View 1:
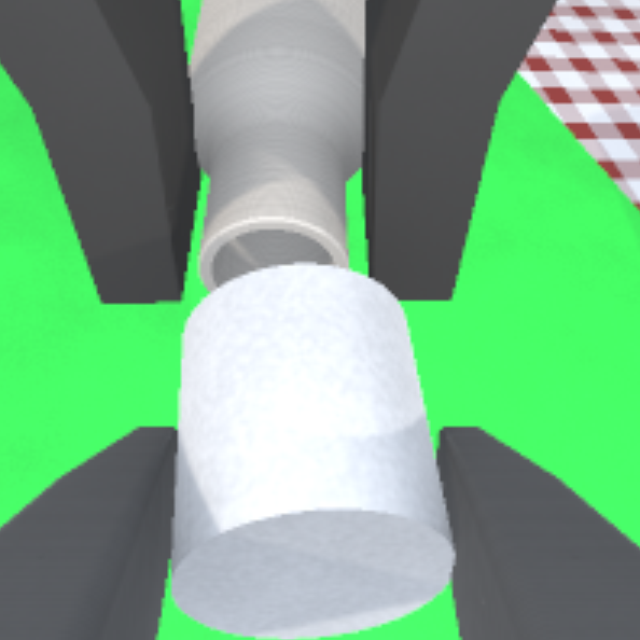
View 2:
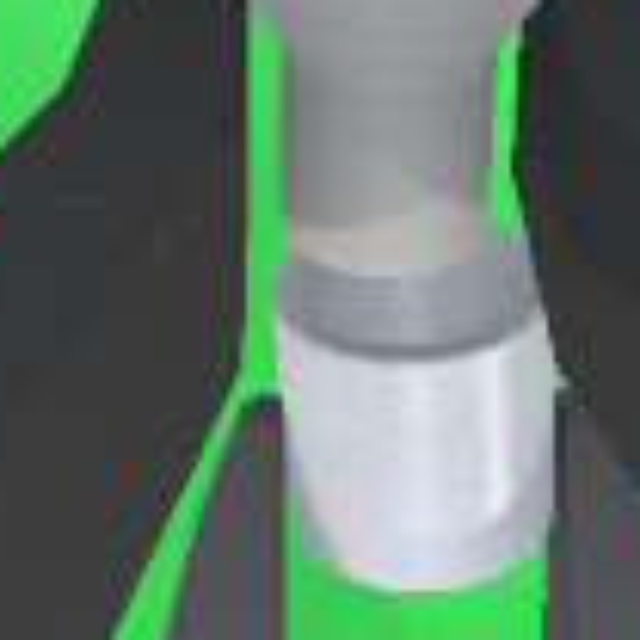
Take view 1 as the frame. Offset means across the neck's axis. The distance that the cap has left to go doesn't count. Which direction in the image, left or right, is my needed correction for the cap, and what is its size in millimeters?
Left, 2 mm
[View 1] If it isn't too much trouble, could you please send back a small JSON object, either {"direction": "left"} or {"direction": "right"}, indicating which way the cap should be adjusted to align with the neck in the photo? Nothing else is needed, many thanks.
{"direction": "left"}
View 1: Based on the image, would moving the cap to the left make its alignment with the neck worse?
No
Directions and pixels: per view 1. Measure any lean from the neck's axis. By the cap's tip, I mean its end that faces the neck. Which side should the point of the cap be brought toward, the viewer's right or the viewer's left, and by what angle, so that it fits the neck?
The viewer's right, 5°
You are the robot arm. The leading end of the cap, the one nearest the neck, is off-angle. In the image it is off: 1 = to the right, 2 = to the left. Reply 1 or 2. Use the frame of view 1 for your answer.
2
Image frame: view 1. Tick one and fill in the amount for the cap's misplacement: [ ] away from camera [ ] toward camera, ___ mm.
Away from camera, 2 mm
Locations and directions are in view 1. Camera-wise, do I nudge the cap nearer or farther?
nearer
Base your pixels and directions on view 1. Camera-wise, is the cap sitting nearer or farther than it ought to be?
farther
